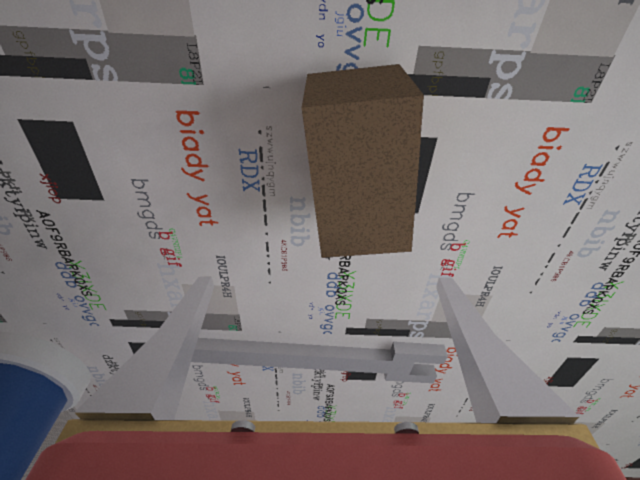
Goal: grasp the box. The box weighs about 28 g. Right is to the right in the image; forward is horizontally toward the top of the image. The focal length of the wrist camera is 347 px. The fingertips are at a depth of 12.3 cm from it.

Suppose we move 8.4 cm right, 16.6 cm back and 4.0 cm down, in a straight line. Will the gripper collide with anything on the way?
No
